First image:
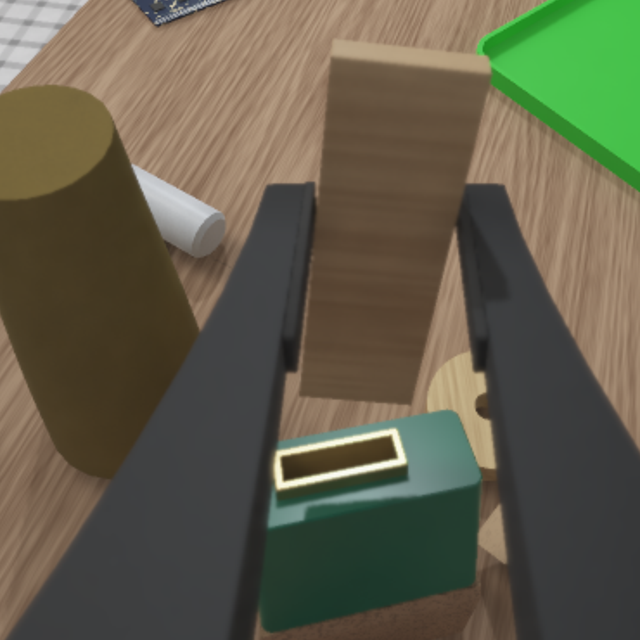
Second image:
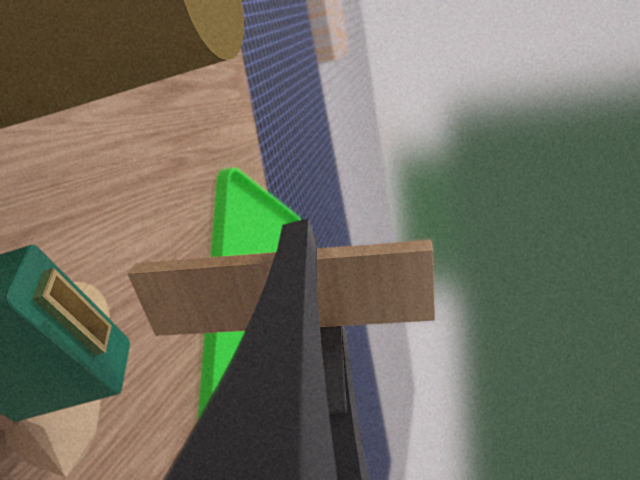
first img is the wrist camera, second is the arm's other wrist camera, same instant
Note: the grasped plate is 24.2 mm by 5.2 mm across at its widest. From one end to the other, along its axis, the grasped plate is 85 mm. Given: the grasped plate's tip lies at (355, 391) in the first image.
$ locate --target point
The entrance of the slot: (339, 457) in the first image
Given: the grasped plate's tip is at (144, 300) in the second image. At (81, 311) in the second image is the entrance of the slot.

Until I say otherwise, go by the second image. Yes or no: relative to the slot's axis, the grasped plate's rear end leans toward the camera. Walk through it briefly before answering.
If it were straight, the grasped plate would be seen about 64° from end-on
It's seen about 61° from end-on
Its rear end leans 64 - 61 = 3° toward the camera, so its tip points away from the camera
Answer: Yes
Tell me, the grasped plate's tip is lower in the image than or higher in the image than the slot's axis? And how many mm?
Lower, 2.1 mm
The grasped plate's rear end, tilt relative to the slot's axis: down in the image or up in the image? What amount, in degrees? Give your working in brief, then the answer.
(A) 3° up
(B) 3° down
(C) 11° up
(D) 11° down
Tip at (144, 300)
50 mm back along its center line: (306, 289)
If it were straight, that would be at (301, 255)
The difference has a component of 34.1 px down in the image
At about 3.45 px/mm, that's 34.1 / 3.45 = 9.9 mm
Its rear end leans asin(9.9 / 50) = 11° that way, so its tip points up in the image
Answer: D
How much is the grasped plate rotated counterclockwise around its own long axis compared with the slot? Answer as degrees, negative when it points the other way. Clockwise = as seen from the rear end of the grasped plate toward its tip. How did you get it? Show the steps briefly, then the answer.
Across its tip, its midline runs from (130, 268) to (157, 330)
Matched to the slot, that would run from (126, 274) to (160, 323)
So it's rolled about 13° clockwise
Answer: -13
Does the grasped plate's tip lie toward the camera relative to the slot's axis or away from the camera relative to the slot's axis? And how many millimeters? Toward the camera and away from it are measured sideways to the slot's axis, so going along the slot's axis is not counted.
Away, 4.8 mm
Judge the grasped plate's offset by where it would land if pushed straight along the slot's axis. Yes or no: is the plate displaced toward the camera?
No
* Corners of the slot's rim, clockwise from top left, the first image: (279, 455), (392, 433), (399, 459), (282, 482)
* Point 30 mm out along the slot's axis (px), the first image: (332, 358)
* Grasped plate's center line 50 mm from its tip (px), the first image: (383, 225)
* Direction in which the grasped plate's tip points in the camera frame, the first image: [-0.12, 0.78, 0.61]
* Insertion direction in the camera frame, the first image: [0.01, 0.88, 0.48]
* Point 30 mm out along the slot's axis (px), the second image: (175, 284)
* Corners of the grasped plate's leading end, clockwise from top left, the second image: (134, 263), (160, 324), (154, 335), (126, 273)
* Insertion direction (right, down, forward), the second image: [-0.96, 0.28, 0.10]
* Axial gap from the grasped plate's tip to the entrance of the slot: 17.5 mm
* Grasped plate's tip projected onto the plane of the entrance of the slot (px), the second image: (92, 315)
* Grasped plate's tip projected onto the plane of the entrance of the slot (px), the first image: (358, 446)
